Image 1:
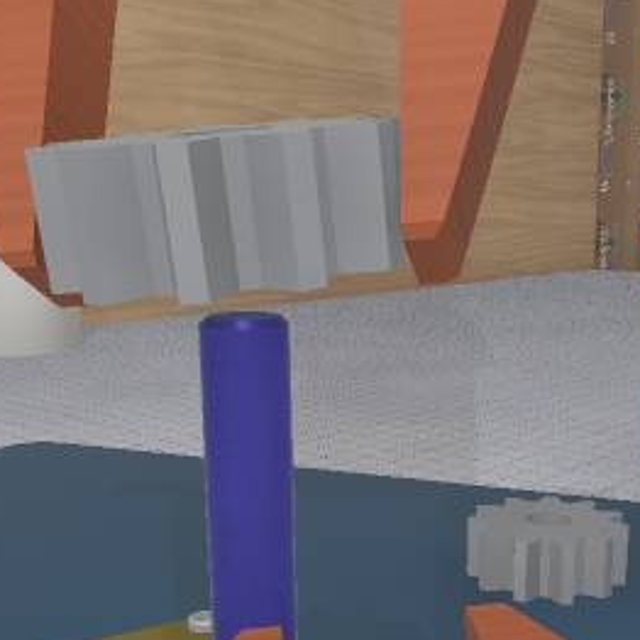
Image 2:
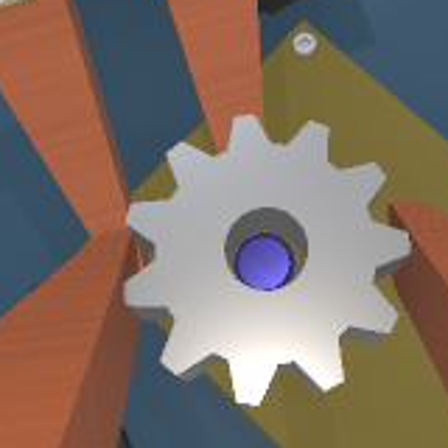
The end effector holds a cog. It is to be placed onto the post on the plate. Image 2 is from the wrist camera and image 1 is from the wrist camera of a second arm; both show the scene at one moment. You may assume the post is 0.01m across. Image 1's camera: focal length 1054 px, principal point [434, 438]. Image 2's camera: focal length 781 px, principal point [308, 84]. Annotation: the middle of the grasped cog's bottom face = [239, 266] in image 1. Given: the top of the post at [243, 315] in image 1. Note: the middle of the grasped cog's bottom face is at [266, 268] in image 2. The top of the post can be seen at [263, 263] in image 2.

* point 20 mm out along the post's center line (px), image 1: [237, 126]
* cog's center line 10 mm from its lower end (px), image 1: [226, 173]
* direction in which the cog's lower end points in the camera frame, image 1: [0.08, 0.94, 0.33]
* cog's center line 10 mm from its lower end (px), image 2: [266, 254]
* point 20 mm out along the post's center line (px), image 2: [253, 250]
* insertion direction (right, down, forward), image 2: [0.02, 0.31, 0.95]
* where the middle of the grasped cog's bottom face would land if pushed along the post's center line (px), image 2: [269, 271]
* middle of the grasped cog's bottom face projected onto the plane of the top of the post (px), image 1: [241, 314]
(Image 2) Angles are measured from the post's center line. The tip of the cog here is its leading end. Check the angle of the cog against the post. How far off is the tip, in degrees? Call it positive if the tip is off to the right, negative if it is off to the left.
-3°
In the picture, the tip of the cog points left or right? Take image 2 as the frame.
left
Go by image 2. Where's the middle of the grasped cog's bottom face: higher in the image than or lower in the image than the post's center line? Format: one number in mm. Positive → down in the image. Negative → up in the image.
1.2
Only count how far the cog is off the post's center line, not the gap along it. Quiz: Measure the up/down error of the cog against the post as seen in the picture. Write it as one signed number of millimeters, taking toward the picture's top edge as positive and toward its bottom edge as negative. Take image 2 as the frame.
-1.2 mm
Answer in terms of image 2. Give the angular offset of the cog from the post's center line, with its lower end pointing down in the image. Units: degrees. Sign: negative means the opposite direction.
6
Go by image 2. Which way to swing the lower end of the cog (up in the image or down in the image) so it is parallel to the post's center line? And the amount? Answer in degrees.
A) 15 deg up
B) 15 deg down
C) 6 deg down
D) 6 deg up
D
